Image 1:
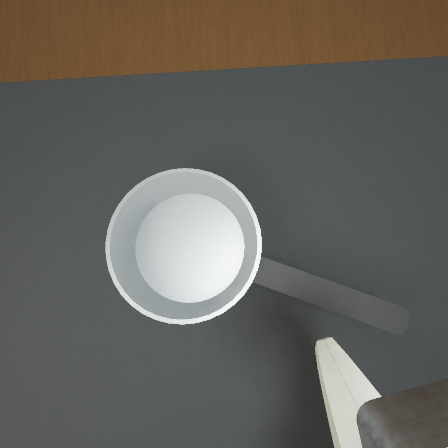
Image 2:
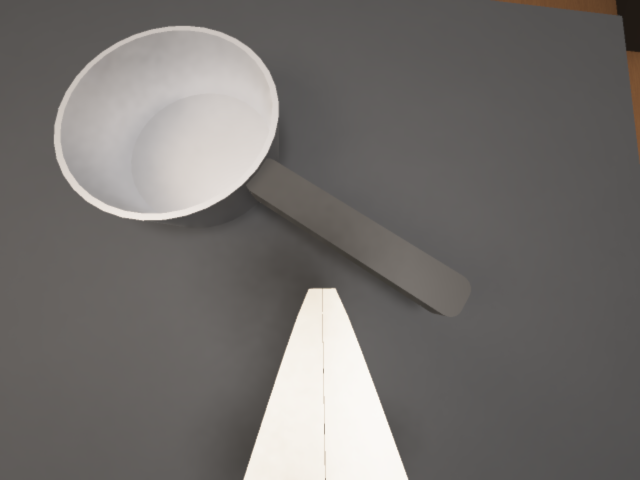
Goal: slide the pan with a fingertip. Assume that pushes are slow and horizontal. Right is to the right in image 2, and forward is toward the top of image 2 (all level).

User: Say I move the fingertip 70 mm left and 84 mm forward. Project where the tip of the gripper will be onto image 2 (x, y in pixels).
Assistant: (198, 142)

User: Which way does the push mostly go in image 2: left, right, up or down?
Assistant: up

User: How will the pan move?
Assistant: It slides along with almost no turn.

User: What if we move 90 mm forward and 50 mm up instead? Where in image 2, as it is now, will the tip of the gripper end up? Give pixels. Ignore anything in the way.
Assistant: (321, 44)

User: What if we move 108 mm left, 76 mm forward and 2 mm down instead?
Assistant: (132, 158)

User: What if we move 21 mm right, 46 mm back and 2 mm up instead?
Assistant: (370, 401)

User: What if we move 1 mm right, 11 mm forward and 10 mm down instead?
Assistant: (323, 273)
